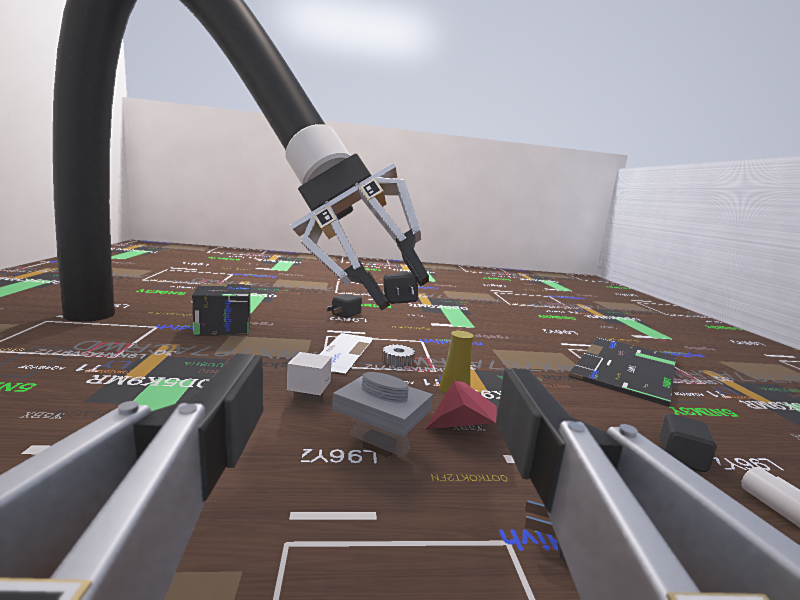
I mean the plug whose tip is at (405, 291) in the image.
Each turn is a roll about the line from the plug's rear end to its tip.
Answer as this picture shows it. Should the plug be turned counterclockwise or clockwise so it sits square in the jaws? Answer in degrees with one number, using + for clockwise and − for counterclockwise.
-28
